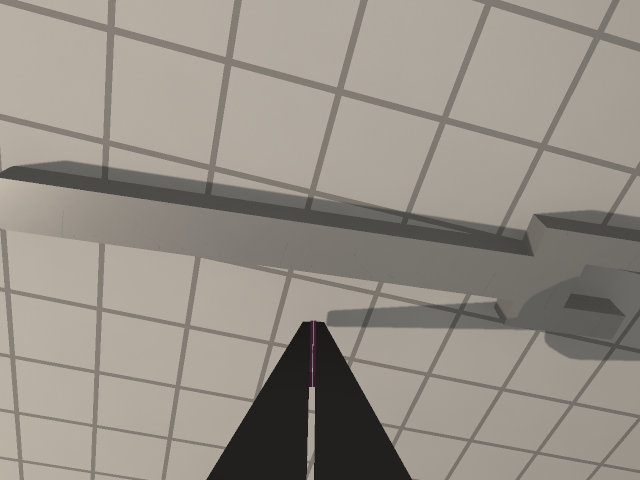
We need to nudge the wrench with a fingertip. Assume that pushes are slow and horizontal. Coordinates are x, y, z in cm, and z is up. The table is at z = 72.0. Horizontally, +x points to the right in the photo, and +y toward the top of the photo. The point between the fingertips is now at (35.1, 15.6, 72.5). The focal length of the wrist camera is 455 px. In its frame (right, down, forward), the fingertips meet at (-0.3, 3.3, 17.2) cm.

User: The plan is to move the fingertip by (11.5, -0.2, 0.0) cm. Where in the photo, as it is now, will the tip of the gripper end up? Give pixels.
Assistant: (615, 331)

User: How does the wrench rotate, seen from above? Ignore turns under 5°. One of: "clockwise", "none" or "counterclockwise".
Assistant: none
